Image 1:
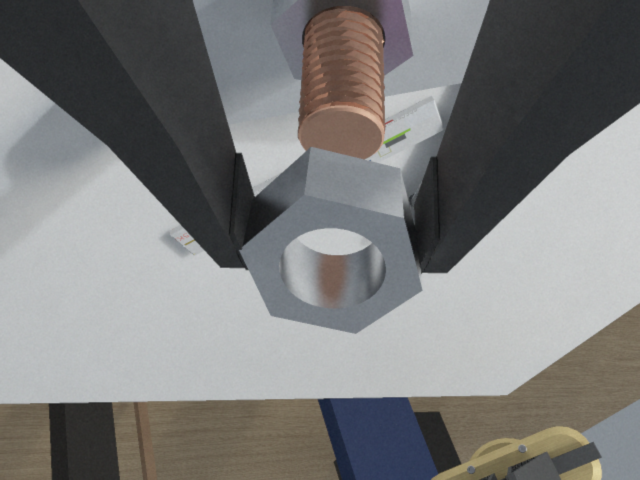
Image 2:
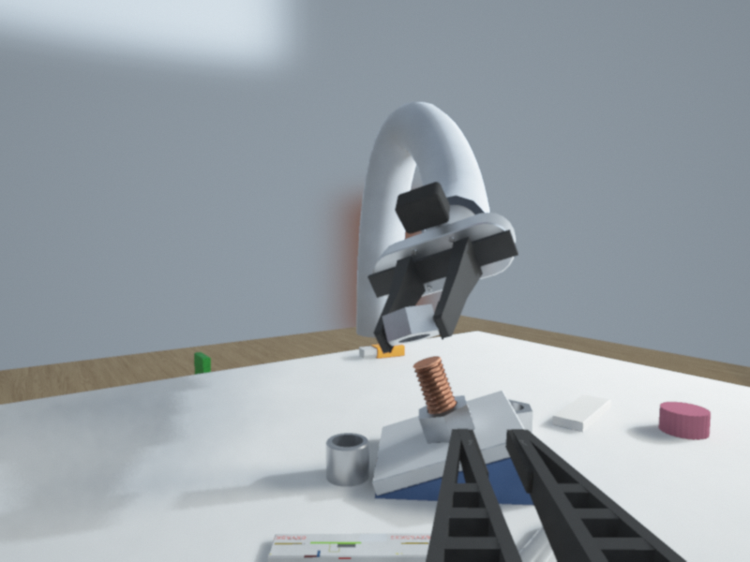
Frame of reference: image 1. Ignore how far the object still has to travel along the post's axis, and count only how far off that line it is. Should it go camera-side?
Yes.

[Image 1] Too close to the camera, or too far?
Too far.

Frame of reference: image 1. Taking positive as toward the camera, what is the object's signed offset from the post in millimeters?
-5.4 mm

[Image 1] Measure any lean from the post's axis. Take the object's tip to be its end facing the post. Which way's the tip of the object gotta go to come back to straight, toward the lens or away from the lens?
Toward

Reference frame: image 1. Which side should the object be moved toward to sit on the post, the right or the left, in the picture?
right

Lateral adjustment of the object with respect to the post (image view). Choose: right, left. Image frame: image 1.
Right

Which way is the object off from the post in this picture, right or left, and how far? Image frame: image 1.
Left, 0.8 mm
